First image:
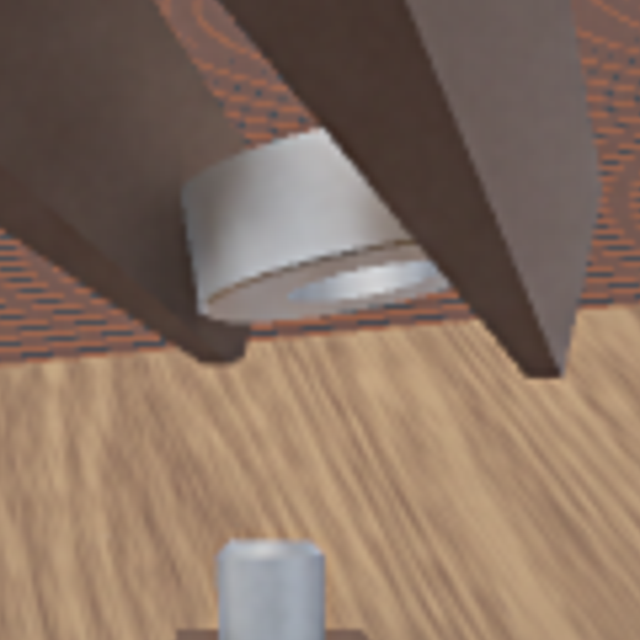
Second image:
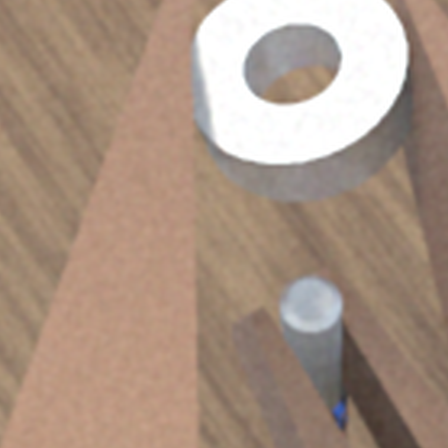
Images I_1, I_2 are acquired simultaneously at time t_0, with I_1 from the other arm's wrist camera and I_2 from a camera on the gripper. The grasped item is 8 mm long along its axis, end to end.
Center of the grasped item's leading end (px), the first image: (366, 282)
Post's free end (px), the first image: (270, 541)
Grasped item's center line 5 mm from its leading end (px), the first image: (352, 207)
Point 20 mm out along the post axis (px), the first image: (266, 204)
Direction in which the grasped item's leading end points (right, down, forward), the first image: [0.17, 0.98, -0.04]
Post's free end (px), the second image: (310, 299)
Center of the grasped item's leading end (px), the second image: (307, 107)
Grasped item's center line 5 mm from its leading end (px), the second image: (297, 79)
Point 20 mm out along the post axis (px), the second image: (306, 199)
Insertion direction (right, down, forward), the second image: [0.07, 0.66, 0.75]
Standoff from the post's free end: 16.4 mm
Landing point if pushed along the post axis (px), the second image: (310, 192)
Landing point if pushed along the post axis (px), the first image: (368, 536)

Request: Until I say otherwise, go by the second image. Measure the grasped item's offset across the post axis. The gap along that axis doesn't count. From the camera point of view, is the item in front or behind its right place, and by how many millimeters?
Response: Behind, 12.7 mm

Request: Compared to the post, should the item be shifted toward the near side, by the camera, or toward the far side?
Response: Toward the near side, 12.7 mm.

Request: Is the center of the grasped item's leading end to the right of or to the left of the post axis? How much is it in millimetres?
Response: Right, 0.4 mm

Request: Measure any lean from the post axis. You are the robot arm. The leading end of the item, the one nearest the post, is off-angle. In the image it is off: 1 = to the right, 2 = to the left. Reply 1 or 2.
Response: 1

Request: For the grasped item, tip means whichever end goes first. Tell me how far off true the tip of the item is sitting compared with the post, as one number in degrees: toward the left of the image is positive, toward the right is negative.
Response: -10°

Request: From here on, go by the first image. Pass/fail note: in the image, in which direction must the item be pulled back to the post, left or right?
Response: Left
